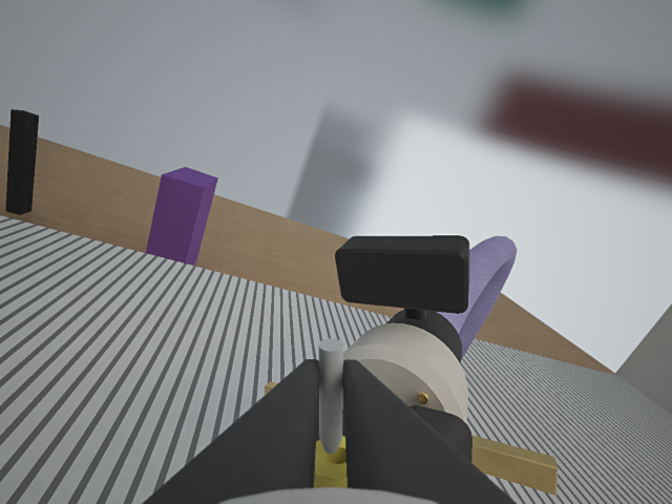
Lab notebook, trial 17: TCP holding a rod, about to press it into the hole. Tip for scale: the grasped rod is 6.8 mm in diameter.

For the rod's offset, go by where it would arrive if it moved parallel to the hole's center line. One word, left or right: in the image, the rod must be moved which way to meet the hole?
right

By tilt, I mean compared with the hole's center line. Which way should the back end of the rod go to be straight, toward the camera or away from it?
Away from the camera, by 10.4°.

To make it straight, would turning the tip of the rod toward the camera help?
Yes

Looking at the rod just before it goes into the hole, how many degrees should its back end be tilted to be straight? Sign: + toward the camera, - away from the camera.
-10.4°
